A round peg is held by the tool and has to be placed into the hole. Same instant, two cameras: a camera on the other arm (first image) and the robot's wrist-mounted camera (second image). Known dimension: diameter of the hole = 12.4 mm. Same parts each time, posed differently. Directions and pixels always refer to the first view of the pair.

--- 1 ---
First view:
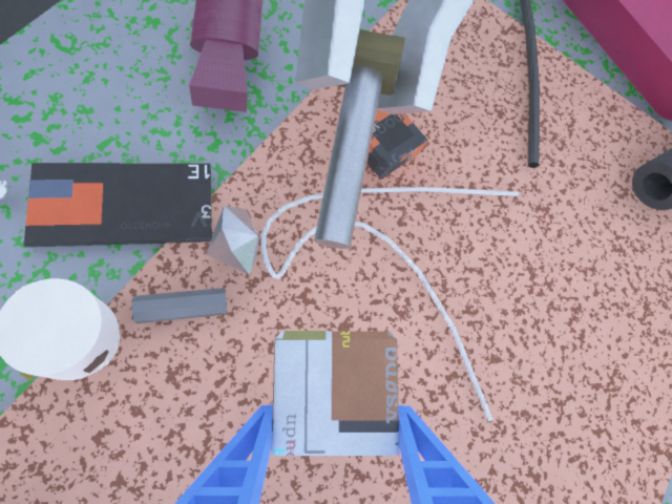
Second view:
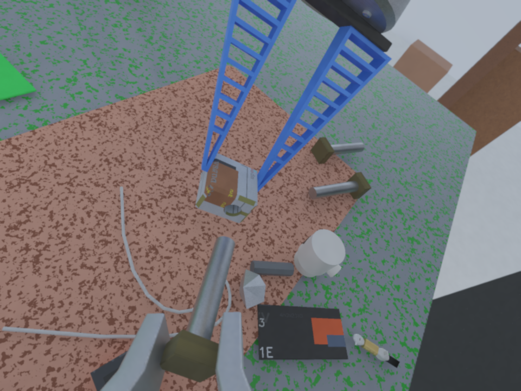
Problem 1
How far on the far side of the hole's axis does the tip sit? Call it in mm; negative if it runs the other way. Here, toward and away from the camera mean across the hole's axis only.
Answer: -1.0

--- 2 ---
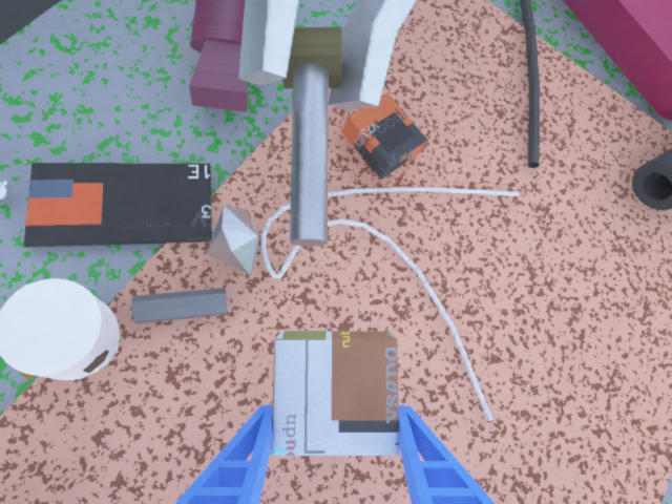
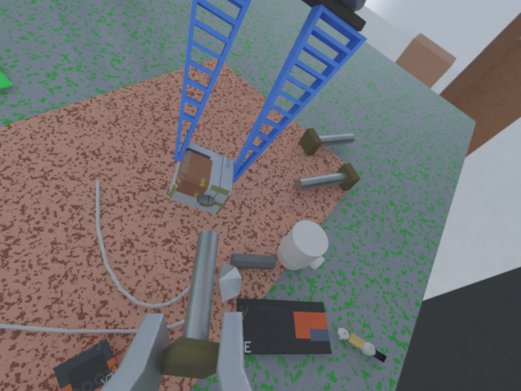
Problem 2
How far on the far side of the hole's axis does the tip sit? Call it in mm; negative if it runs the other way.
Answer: -2.3

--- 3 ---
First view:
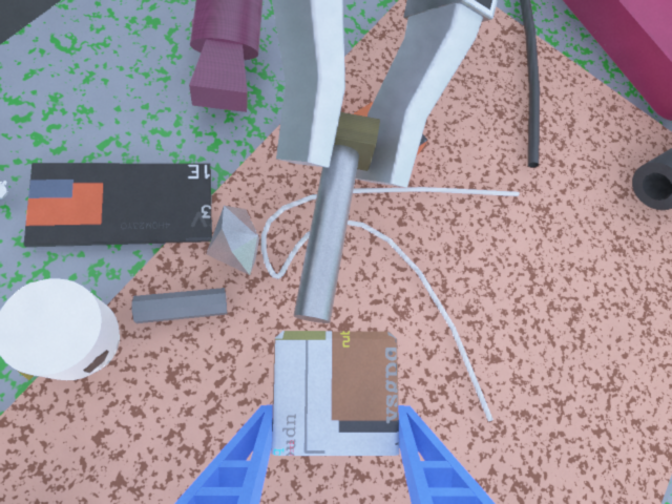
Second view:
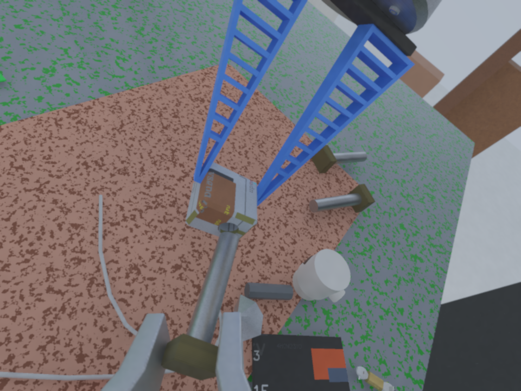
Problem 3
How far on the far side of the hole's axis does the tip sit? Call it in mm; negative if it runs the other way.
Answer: +2.8

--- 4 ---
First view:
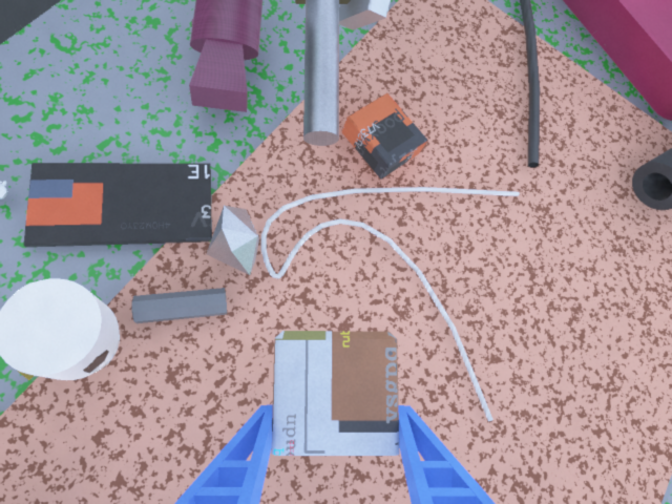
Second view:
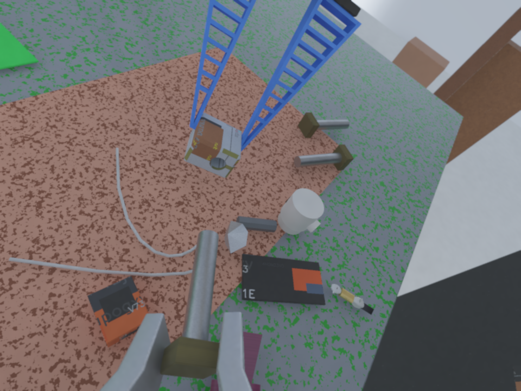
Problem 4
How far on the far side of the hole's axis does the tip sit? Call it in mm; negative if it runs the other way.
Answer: 0.0
